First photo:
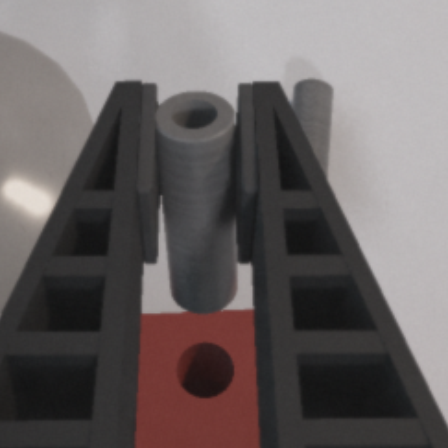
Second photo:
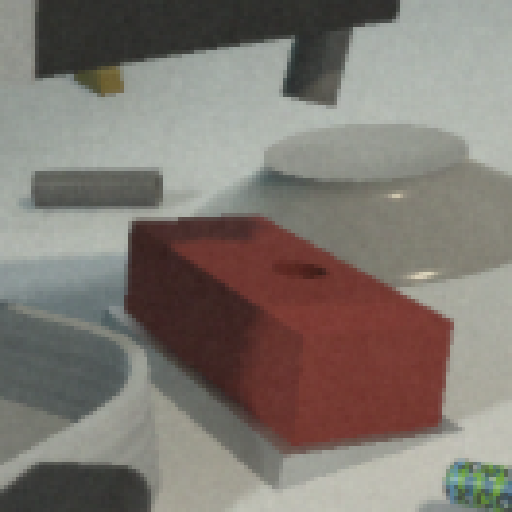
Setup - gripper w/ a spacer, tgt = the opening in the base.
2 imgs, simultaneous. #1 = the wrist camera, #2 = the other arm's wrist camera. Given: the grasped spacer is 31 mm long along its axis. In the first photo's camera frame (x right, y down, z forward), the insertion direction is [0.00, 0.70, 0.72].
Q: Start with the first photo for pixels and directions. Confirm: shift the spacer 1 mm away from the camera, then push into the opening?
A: No. Tilt the spacer's back end 9° toward the camera, pivoting on its leading end. Then make that move, and slide it straight in.
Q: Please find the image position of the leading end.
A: x=203, y=286
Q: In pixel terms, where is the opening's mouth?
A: x=205, y=369
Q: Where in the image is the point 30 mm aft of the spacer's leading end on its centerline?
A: x=194, y=119
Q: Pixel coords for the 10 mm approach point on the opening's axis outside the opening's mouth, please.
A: x=205, y=342
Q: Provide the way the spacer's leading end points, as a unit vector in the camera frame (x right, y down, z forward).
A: [0.03, 0.79, 0.61]
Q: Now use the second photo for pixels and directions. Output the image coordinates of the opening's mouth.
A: x=299, y=270
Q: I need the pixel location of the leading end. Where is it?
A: x=308, y=100
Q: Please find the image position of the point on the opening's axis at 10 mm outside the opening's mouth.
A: x=304, y=213
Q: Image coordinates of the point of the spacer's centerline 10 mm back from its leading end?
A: x=321, y=41
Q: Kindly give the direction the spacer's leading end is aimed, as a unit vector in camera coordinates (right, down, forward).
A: [-0.21, 0.97, 0.13]
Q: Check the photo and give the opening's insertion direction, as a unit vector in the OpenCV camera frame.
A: [-0.10, 0.97, 0.23]
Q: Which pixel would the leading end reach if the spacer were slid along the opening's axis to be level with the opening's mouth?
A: x=292, y=270
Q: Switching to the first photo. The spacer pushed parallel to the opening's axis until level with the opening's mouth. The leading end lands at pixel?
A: x=204, y=376
